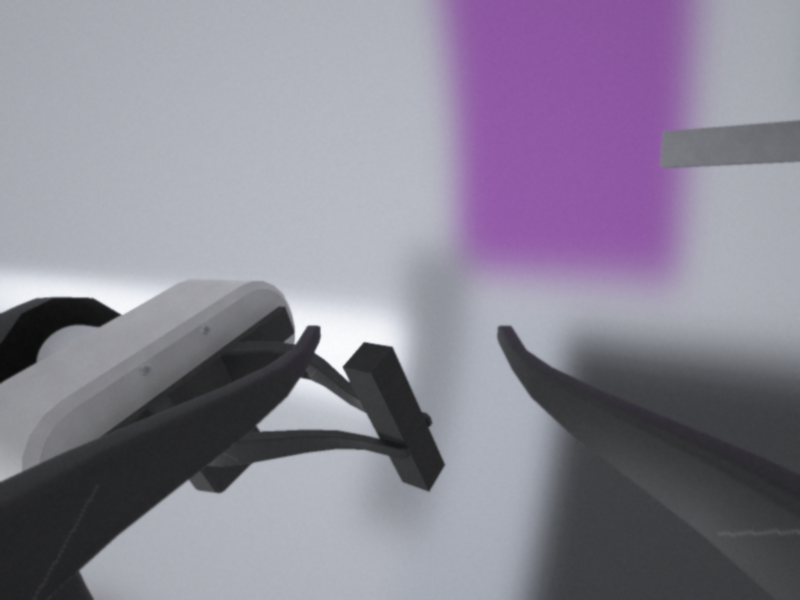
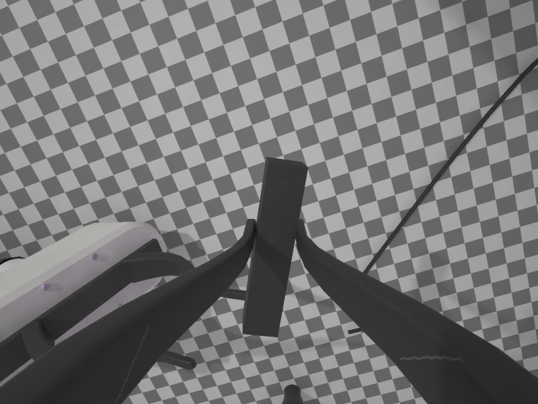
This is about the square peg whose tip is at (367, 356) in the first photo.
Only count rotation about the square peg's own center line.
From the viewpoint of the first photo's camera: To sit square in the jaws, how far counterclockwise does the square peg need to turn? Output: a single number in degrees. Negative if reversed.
5
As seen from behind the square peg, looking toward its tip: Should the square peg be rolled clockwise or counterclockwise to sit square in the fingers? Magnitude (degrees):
clockwise, 5°
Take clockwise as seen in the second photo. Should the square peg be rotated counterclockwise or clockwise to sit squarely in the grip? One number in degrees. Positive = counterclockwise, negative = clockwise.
-5
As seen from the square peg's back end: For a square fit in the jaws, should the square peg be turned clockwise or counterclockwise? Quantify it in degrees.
clockwise, 5°
